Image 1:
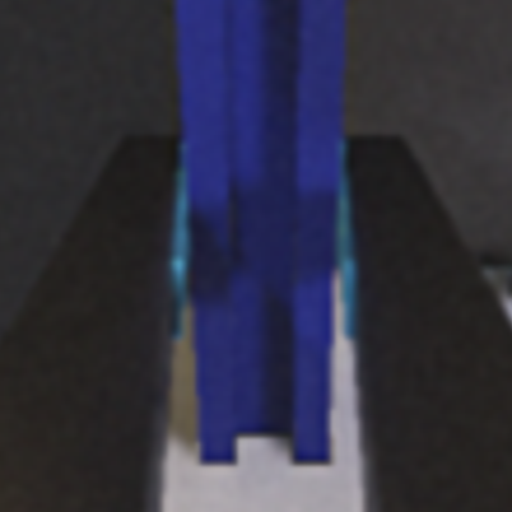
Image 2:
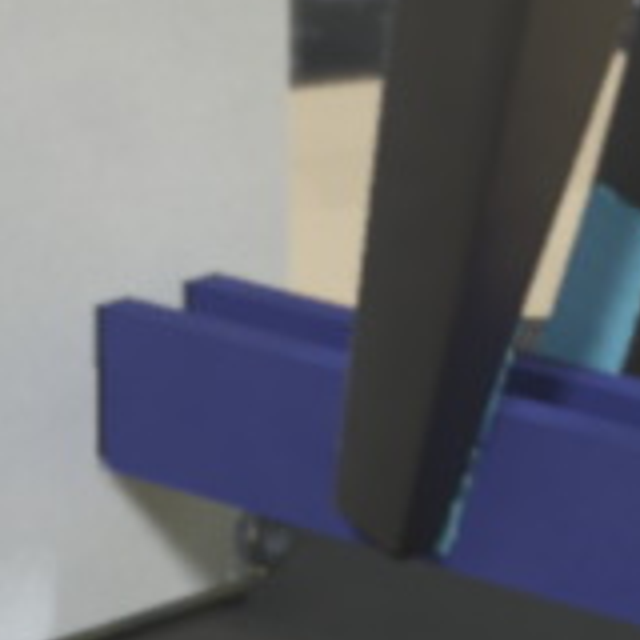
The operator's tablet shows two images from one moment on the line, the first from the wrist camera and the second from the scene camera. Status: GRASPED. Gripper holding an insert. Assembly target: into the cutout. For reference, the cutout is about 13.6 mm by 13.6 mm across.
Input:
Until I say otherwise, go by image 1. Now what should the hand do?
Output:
It's lined up and straight, so slide it straight in.
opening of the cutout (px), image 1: (264, 411)
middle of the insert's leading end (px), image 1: (264, 412)
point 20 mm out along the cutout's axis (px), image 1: (264, 287)
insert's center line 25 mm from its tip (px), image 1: (263, 254)
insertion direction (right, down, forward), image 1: [0.00, 0.70, 0.71]
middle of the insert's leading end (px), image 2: (160, 370)
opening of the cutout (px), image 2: (158, 372)
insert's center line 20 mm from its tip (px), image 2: (346, 420)
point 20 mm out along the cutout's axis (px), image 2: (344, 423)
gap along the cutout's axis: 0 mm
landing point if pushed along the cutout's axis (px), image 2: (158, 369)
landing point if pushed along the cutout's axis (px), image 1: (264, 413)
